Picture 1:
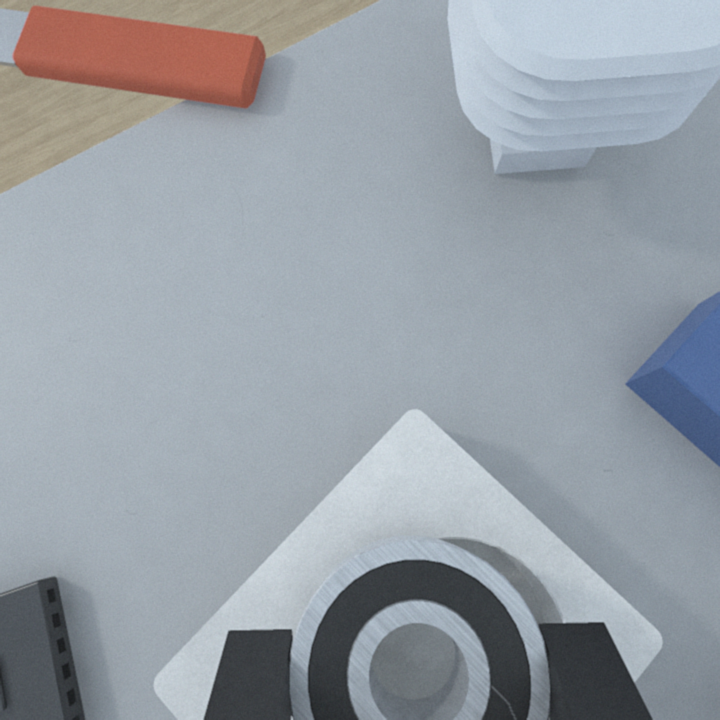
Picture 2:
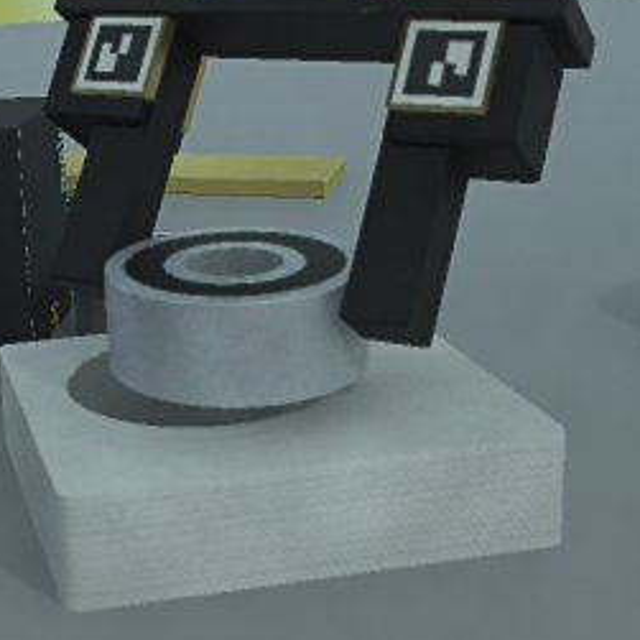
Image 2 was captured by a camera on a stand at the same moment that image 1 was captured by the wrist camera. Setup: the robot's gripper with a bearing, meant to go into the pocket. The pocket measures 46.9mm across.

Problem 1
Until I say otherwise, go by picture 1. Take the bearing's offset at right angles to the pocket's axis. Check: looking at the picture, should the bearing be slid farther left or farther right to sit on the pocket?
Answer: Farther right
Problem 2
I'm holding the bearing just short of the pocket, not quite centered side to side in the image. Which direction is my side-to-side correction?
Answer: Rightward.
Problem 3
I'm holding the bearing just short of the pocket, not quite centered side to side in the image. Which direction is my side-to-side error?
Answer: Leftward.
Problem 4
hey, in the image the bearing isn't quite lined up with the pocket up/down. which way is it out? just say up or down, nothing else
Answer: up
